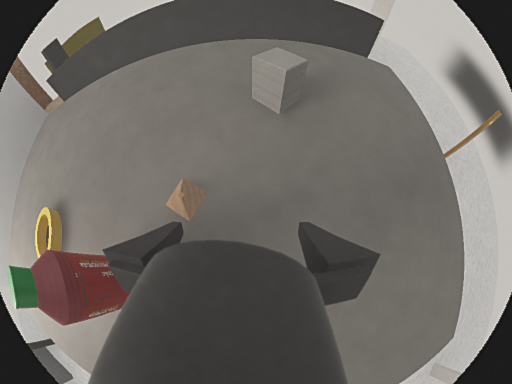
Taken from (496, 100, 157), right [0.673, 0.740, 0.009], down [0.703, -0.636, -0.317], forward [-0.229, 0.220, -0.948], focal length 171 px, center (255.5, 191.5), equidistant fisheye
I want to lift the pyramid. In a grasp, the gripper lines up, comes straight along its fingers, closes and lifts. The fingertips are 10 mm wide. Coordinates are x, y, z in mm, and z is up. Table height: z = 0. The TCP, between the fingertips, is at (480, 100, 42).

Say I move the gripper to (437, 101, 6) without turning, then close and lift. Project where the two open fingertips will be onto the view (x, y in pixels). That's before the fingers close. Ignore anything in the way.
(174, 198) and (257, 197)

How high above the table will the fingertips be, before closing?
6 mm

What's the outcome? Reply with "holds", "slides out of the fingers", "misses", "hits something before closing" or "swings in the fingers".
hits something before closing
